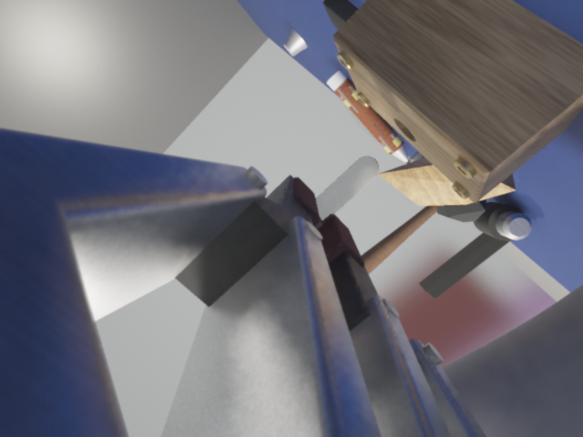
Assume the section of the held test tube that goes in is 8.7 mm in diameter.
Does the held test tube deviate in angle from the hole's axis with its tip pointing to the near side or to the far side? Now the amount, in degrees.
0.0°
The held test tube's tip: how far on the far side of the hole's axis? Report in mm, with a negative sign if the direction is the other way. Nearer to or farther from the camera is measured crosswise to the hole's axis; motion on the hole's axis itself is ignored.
0.8
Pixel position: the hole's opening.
[404, 130]
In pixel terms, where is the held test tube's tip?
[375, 160]
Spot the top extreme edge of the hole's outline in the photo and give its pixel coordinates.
[393, 118]
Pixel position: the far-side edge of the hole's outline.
[402, 132]
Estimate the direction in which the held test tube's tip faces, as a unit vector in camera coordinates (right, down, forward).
[0.72, -0.66, -0.20]
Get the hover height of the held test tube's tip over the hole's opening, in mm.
13.4
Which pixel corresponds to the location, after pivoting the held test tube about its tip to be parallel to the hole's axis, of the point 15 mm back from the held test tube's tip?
[343, 189]
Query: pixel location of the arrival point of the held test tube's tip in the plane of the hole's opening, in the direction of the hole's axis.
[406, 132]
